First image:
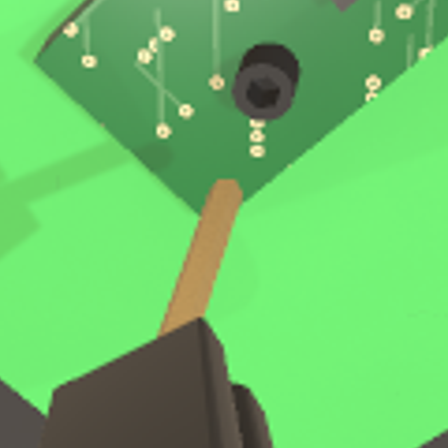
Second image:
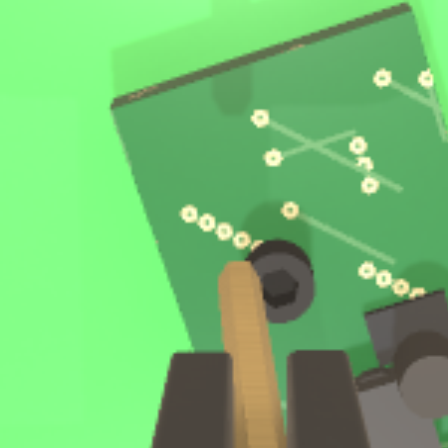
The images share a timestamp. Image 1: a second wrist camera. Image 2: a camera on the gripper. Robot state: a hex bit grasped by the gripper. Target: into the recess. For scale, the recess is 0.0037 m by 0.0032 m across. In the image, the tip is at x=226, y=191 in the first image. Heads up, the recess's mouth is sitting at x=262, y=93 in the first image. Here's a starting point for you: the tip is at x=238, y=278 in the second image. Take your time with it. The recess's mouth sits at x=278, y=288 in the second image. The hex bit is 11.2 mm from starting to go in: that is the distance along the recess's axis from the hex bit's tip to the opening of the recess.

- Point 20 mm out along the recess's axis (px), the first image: x=231, y=195
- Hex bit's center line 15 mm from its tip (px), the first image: x=199, y=272
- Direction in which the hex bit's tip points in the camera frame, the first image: [0.20, -0.61, 0.76]
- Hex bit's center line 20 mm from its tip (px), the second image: x=248, y=358
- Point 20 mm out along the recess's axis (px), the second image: x=285, y=358
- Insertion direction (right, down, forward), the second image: [-0.01, -0.37, 0.93]
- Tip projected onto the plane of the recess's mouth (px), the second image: x=238, y=244
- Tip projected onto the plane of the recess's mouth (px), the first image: x=244, y=135
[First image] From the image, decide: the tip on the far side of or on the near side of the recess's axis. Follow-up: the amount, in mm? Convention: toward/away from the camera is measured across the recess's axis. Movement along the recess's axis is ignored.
5.2 mm to the far side
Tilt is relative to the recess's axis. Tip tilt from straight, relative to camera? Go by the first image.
1.9° away from the camera.
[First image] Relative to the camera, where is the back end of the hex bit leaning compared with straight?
Toward the camera
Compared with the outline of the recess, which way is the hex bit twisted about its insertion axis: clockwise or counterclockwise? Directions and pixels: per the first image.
It's twisted clockwise.
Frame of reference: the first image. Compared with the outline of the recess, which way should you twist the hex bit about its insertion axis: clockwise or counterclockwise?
Twist it counterclockwise.
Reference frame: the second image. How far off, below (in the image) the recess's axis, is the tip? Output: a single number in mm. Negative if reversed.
-3.9
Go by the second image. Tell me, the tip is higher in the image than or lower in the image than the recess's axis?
Higher
